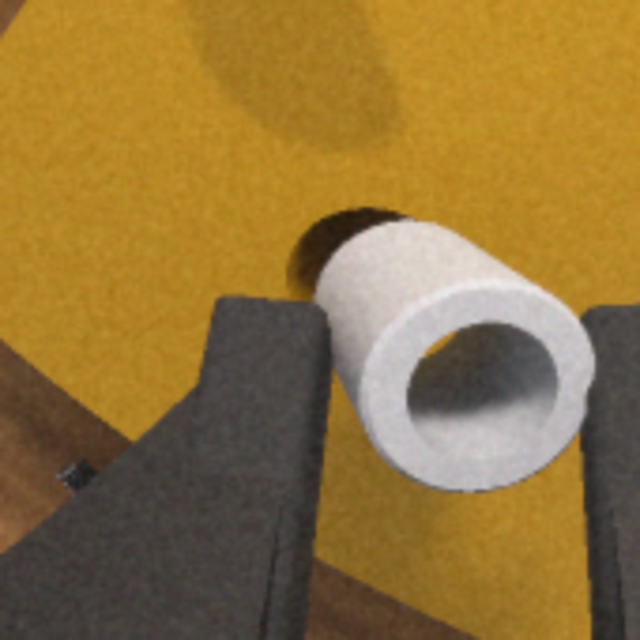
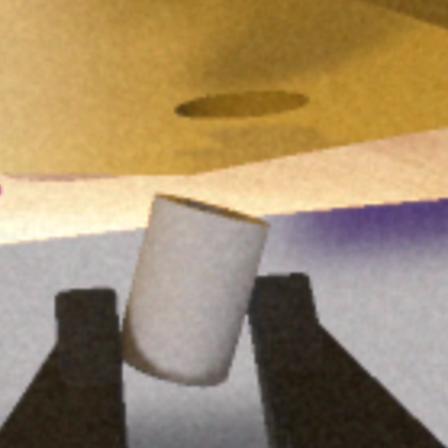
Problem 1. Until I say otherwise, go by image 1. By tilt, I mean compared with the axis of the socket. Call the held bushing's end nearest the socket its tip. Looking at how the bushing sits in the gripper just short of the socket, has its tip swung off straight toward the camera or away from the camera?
Its tip has swung 15° away from the camera.
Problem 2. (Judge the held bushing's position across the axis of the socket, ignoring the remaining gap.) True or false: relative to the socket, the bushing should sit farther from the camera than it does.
True
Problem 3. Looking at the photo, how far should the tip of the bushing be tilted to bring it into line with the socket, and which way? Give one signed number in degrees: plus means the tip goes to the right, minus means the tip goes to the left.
15°
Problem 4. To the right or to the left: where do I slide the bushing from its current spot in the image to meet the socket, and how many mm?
To the left, 3 mm
